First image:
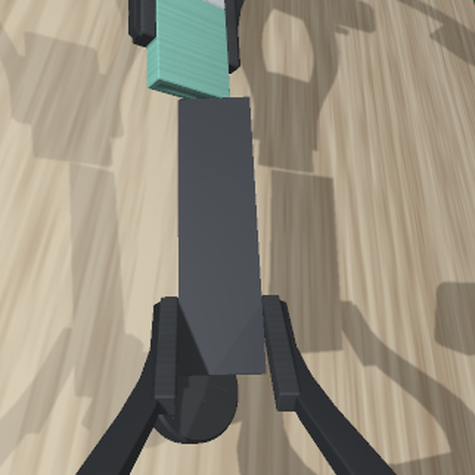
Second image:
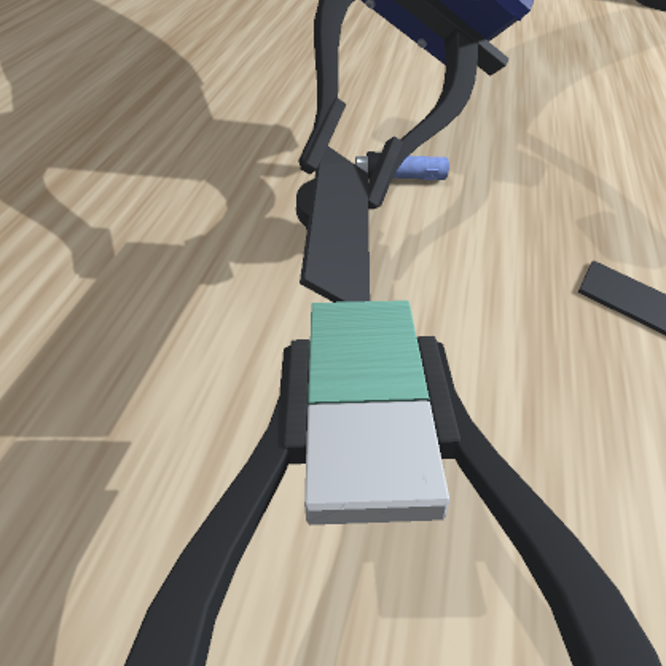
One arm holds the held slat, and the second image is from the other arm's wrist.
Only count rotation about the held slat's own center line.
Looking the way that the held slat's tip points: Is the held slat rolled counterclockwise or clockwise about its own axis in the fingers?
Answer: Counterclockwise
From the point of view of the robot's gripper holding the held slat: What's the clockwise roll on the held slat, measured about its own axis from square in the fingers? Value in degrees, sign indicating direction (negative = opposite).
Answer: -2
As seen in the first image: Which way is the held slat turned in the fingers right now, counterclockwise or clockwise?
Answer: Counterclockwise
